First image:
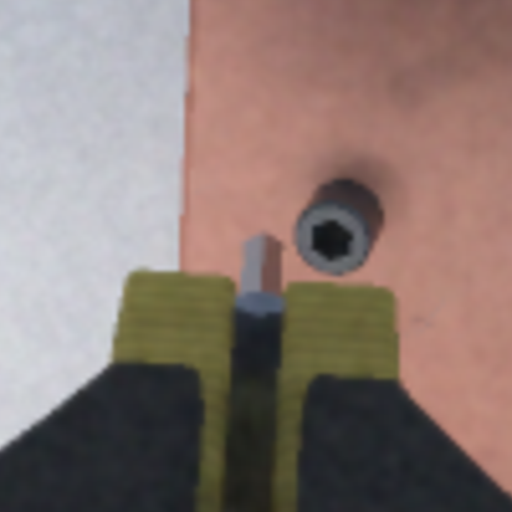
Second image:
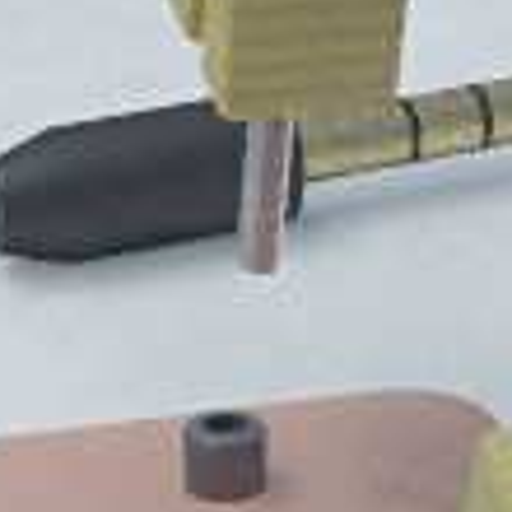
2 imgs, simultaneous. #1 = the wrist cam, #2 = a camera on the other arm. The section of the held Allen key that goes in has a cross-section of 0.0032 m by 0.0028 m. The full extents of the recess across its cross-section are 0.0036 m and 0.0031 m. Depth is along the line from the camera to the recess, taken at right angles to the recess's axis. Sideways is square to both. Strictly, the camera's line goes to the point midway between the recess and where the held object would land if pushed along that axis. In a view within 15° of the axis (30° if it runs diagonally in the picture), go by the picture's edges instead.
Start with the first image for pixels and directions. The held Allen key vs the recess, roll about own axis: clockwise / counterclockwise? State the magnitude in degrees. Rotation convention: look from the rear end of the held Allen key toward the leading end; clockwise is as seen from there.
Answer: Can't tell exactly from this view: probably between 6° clockwise and 23° counterclockwise. I'd look again from closer, or from another side.
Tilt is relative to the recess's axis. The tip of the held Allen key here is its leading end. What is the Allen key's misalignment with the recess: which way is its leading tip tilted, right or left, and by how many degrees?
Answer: Left, 11 degrees
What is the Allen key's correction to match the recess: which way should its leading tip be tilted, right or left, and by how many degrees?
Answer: Right, 11 degrees
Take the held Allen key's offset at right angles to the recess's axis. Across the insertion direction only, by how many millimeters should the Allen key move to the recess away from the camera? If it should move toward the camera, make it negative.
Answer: +1.8 mm
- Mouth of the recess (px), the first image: (331, 240)
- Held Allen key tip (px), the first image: (263, 251)
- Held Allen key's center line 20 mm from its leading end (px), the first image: (254, 378)
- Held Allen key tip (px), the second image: (258, 265)
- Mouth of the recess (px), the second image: (224, 424)
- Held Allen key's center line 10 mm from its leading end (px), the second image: (268, 144)
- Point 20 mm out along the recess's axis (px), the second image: (223, 160)
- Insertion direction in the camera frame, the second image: [0.06, 0.86, 0.50]
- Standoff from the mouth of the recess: 10.7 mm
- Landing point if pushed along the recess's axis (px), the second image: (258, 402)
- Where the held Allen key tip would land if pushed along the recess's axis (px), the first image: (298, 195)
